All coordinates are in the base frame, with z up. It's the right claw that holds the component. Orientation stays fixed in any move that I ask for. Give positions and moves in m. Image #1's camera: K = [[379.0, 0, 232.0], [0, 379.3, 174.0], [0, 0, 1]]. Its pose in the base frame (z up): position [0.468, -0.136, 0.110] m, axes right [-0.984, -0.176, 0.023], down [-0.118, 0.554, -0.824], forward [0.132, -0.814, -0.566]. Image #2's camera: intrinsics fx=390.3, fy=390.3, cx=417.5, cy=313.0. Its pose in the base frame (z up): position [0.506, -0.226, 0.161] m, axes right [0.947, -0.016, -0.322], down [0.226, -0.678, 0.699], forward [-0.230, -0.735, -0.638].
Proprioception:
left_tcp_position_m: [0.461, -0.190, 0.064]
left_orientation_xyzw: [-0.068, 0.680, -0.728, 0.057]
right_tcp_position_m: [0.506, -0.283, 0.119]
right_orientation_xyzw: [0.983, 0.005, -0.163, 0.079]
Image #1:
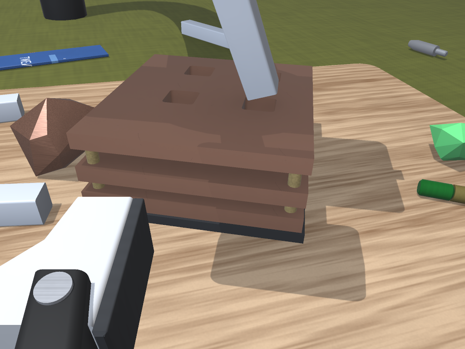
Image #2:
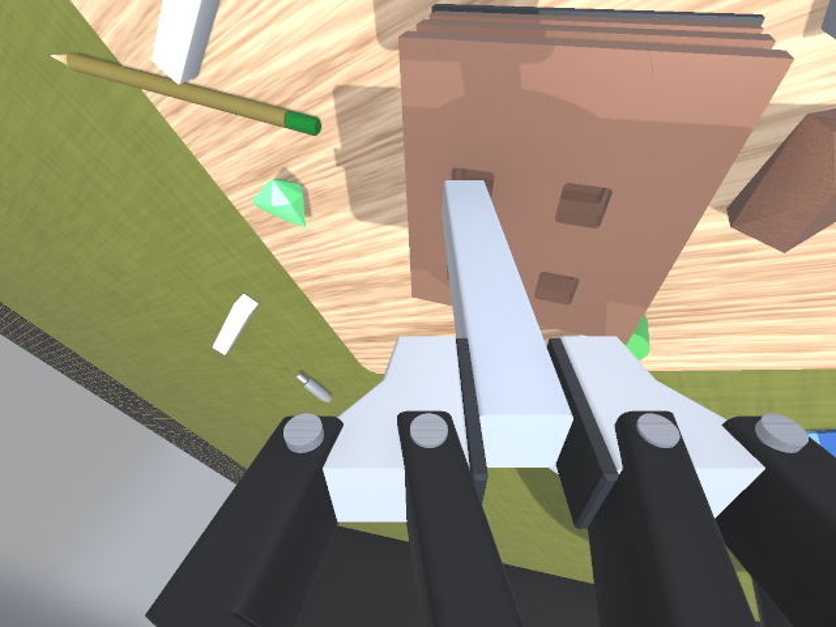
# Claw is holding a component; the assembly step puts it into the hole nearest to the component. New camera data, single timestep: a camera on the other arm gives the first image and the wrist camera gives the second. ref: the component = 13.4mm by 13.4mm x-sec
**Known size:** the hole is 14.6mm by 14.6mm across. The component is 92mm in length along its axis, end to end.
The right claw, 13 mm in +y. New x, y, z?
[0.506, -0.270, 0.119]
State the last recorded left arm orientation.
[-0.068, 0.680, -0.728, 0.057]
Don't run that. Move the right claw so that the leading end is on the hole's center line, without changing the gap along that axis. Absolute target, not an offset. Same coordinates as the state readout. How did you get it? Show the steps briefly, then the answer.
Now at [0.506, -0.283, 0.119]
Move by [0.001, 0.000, 0.000]
x: 0.506 + 0.001 = 0.507
y: -0.283 + 0.000 = -0.283
z: 0.119 + 0.000 = 0.119
Final answer: [0.507, -0.283, 0.119]
